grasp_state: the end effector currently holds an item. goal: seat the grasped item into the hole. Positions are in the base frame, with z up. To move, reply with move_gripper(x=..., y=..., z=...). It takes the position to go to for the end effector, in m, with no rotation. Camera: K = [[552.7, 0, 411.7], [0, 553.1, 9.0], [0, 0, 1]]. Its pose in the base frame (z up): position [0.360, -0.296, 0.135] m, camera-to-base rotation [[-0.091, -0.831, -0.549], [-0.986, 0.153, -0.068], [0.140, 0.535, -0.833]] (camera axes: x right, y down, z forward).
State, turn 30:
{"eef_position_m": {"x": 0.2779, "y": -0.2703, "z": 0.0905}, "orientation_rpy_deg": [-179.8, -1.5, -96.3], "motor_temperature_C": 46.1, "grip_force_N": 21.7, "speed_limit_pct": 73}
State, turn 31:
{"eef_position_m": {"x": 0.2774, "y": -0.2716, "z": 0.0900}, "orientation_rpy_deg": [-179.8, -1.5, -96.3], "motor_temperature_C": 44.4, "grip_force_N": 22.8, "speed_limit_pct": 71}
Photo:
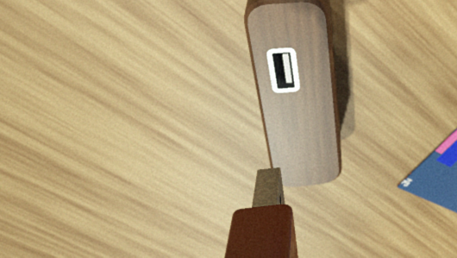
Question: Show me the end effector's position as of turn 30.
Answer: {"x": 0.2779, "y": -0.2703, "z": 0.0905}
